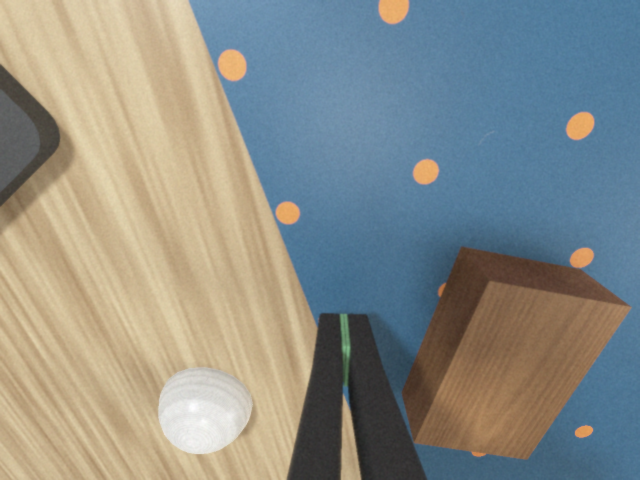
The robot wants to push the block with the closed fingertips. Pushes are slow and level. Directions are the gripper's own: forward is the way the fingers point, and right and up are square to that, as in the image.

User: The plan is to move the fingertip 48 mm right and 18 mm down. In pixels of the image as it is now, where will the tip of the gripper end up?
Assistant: (455, 369)

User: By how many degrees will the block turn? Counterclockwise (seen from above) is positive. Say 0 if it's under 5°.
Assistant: 13
